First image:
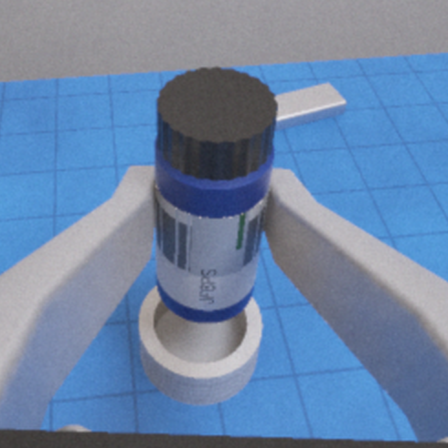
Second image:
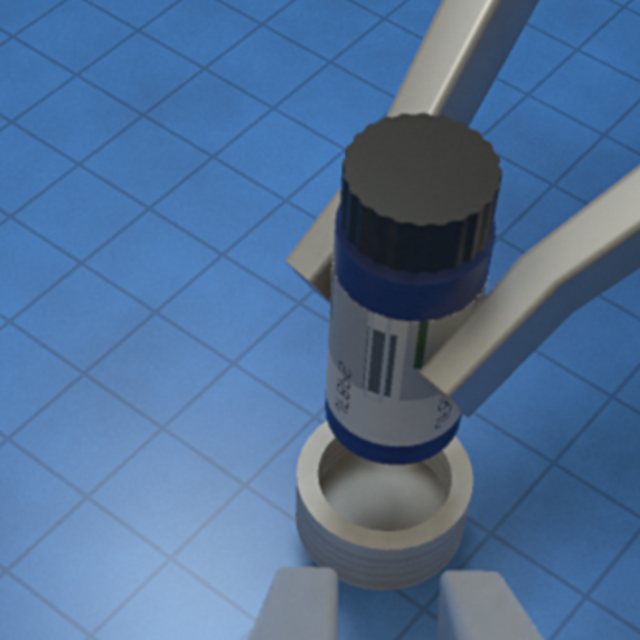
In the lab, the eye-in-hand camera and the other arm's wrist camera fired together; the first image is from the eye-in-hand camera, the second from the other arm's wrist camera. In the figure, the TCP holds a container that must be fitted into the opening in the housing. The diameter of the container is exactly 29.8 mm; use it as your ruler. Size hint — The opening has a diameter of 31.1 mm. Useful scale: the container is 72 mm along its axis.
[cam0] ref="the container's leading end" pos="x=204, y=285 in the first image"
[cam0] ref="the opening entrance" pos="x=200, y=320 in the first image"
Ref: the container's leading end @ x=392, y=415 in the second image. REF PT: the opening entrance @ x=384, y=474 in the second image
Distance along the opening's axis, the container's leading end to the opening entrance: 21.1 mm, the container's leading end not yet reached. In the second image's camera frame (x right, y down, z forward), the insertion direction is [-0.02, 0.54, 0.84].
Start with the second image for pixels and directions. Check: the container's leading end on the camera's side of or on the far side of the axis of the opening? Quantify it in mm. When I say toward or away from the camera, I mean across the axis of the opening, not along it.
Far side, 1.2 mm

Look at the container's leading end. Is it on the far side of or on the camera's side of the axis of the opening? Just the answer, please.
Far side

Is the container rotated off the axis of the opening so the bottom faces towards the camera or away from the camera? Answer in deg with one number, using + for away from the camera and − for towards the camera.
0

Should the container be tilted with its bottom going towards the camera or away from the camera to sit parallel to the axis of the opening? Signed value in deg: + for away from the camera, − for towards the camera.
0
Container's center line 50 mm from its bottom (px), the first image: x=212, y=169
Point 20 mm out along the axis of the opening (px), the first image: x=202, y=284
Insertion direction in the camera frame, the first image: [-0.01, 0.74, 0.67]
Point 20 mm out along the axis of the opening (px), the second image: x=391, y=422
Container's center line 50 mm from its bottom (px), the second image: x=411, y=254
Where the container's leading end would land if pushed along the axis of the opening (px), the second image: x=385, y=470
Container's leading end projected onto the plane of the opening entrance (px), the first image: x=202, y=323
